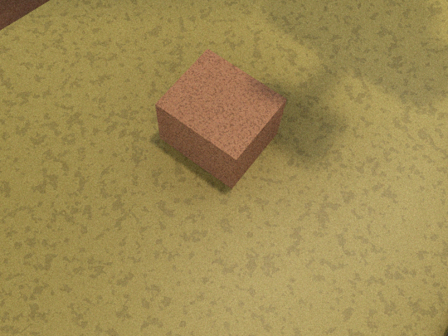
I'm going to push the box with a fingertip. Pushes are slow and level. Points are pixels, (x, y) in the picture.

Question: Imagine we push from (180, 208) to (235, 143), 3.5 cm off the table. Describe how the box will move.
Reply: It slides, and turns counterclockwise by about 25° (seen from above).
